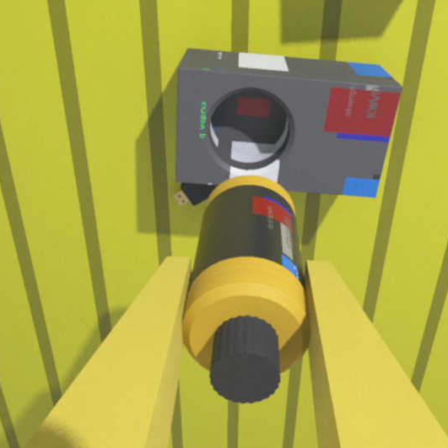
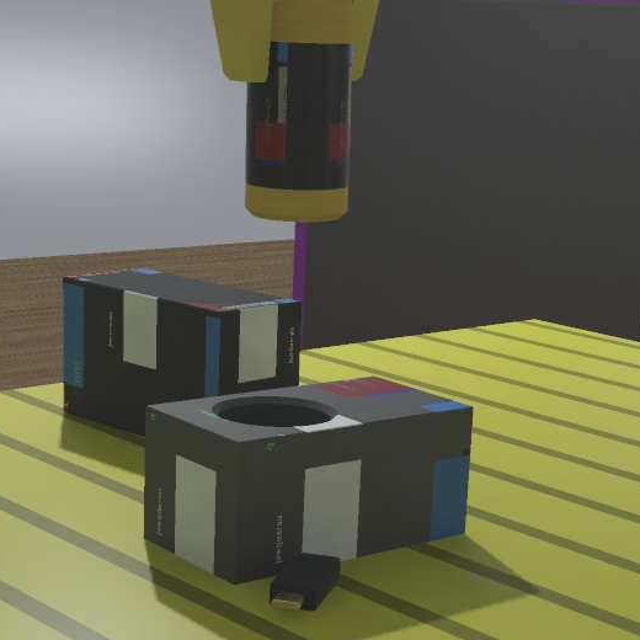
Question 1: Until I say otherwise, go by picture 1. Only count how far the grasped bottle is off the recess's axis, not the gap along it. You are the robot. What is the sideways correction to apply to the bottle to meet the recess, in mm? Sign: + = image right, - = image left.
+0.8 mm

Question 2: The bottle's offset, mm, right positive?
-0.8 mm

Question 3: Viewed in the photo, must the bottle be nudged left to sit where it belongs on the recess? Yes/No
No

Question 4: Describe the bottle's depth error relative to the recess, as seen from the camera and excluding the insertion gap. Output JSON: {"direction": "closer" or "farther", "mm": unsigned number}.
{"direction": "farther", "mm": 7.0}

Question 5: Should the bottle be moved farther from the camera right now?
No
